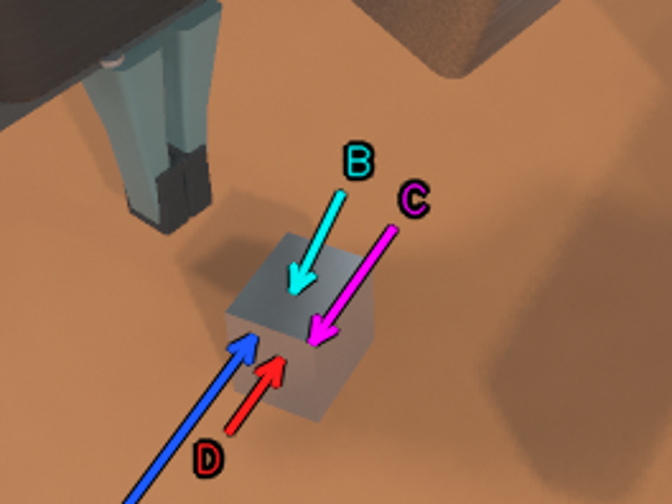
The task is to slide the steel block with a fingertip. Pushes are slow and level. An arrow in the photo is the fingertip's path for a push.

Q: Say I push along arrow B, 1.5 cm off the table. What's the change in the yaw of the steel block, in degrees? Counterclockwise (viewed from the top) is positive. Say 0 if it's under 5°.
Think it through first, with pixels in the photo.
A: The push goes from (340, 194) to (294, 289).
In the photo, it goes mostly down.
The center of mass is at (302, 326). Projected to the push's height, it's at (302, 320).
The push's line passes left of the center of mass.
Pushing down, left of the center of mass, turns it counterclockwise.
Answer: 17
